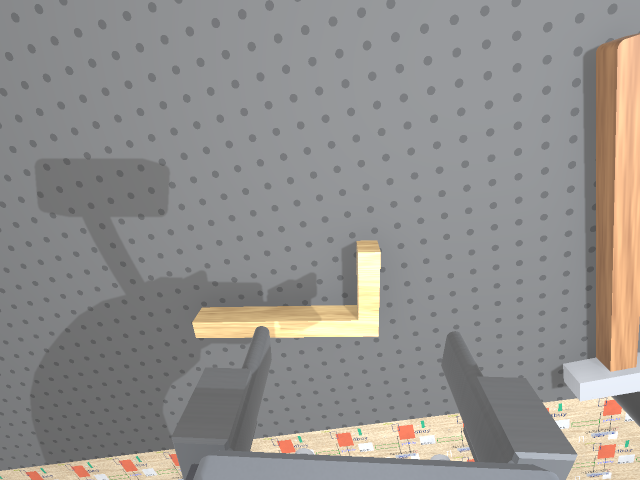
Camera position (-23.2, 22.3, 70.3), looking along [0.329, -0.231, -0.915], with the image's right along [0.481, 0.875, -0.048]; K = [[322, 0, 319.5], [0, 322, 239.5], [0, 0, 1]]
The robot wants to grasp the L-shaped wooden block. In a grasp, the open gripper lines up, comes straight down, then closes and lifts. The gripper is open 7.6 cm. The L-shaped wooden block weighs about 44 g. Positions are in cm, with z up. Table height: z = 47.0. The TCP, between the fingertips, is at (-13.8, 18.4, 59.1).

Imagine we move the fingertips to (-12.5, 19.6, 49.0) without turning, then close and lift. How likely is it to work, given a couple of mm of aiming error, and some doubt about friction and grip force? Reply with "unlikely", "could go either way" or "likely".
could go either way
